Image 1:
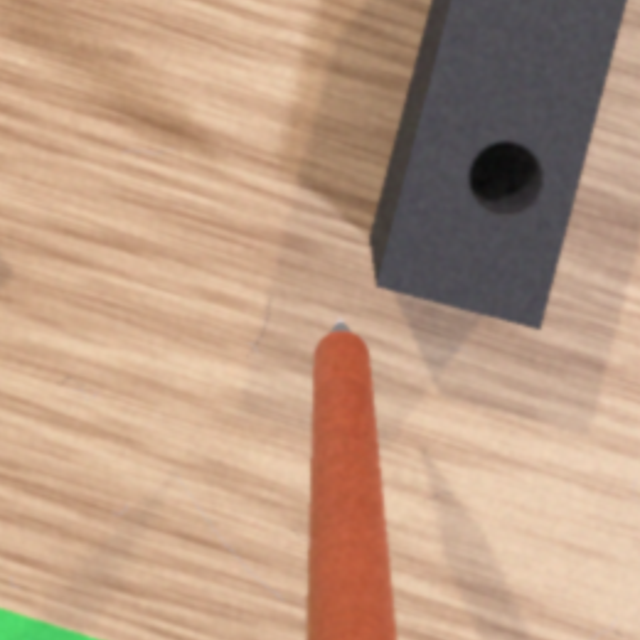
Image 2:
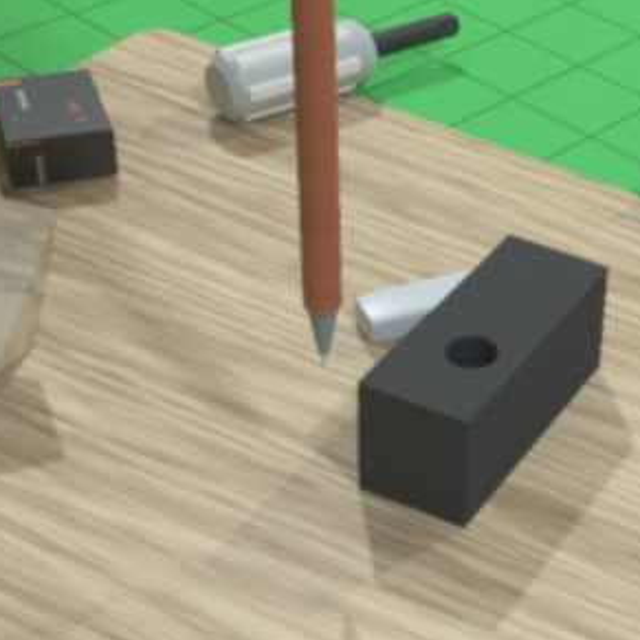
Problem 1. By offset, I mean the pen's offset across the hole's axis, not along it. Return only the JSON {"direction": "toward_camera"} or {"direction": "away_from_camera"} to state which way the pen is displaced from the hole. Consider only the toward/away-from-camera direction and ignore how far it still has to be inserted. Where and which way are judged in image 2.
{"direction": "toward_camera"}
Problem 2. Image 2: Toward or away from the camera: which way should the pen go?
Away from the camera
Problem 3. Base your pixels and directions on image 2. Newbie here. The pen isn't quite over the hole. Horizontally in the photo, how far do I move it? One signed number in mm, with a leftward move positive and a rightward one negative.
-37.7 mm
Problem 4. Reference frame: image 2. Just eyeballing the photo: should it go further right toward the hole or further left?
It should go further right.
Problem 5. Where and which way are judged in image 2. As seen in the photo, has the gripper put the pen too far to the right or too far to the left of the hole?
It has put it too far to the left.
